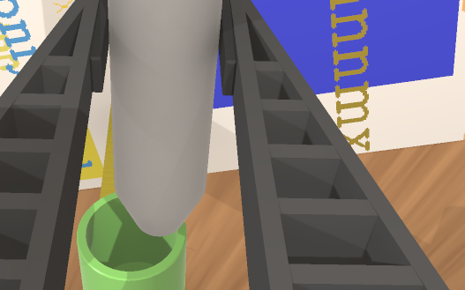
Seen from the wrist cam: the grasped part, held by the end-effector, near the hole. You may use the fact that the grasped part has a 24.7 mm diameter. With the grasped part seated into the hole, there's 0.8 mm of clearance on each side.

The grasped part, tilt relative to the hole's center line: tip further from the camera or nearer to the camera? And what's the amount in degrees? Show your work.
If it were straight, the grasped part would be seen about 38° from end-on
It's seen about 38° from end-on
Its rear end leans 38 - 38 = 0°
Answer: 0°
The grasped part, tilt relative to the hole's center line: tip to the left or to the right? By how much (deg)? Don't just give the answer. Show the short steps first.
Tip at [159, 216]
50 mm back along its center line: [162, 80]
If it were straight, that would be at [158, 81]
The difference has a component of 4.7 px to the right
At about 4.24 px/mm, that's 4.7 / 4.24 = 1.1 mm
Its rear end leans asin(1.1 / 50) = 1° that way, so its tip points to the left
Answer: 1° left
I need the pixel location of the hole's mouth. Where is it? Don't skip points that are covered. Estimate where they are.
[131, 231]
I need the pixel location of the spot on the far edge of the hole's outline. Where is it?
[131, 195]
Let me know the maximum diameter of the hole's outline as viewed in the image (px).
92
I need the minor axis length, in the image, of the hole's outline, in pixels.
76
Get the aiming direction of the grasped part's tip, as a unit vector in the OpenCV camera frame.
[-0.04, 0.80, 0.60]
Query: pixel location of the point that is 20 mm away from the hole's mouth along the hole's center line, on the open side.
[129, 184]
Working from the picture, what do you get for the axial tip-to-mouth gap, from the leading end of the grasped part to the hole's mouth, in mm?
6.4
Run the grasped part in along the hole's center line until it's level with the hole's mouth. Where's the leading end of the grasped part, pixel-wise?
[159, 230]
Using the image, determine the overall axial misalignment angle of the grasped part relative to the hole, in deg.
1
